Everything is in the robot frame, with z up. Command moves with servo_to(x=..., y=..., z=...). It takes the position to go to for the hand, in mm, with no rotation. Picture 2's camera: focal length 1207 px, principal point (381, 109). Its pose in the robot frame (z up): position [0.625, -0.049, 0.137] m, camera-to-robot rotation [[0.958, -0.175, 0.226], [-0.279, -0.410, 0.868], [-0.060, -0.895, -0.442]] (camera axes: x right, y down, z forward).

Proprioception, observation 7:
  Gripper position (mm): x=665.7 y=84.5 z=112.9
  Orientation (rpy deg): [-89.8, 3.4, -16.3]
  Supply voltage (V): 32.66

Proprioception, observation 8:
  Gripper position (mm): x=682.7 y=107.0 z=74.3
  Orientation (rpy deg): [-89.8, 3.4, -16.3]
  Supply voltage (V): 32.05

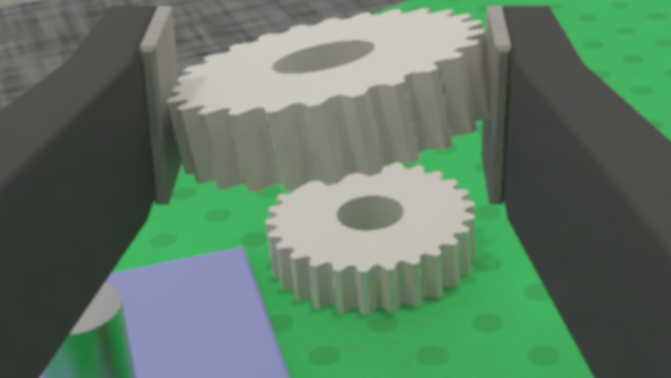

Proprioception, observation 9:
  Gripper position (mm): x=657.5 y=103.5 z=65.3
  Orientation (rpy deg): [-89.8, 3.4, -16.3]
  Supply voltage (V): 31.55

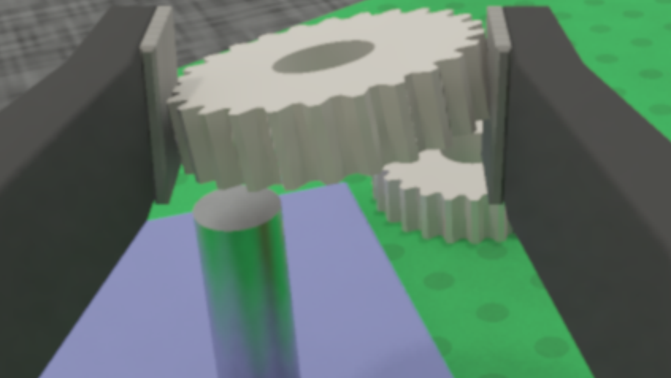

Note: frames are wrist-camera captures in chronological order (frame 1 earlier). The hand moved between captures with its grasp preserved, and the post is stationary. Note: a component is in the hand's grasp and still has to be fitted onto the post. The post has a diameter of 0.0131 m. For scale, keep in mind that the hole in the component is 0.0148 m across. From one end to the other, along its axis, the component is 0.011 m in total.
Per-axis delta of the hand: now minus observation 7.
x=-8.2 y=19.0 z=-47.6
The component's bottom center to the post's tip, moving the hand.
servo_to(x=642.3, y=108.3, z=52.9)
